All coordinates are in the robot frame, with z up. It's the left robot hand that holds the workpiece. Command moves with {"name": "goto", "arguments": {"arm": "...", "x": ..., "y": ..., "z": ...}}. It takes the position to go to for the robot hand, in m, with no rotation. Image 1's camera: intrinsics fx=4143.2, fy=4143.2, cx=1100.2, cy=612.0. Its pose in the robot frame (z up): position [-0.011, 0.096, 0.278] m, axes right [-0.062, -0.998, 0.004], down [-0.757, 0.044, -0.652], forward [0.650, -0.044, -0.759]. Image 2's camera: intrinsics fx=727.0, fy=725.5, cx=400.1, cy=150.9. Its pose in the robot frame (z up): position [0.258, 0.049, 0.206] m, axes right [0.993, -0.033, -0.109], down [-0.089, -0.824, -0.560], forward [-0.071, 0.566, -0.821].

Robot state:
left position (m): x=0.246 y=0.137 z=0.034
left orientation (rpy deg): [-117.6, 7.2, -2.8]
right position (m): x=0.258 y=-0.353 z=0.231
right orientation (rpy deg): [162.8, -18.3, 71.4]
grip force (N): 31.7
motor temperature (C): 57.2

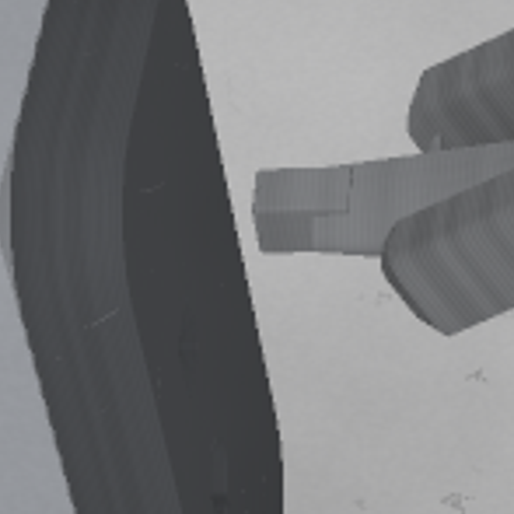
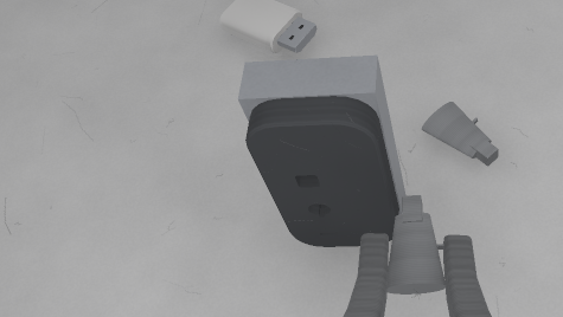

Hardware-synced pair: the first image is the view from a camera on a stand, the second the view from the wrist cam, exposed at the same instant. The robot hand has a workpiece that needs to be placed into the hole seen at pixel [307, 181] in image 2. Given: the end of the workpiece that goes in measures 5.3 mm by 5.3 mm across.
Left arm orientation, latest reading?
[-117.6, 7.2, -2.8]
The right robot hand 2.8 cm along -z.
{"name": "goto", "arguments": {"arm": "right", "x": 0.258, "y": -0.353, "z": 0.203}}
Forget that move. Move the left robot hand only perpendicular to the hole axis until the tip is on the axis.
{"name": "goto", "arguments": {"arm": "left", "x": 0.219, "y": 0.139, "z": 0.045}}
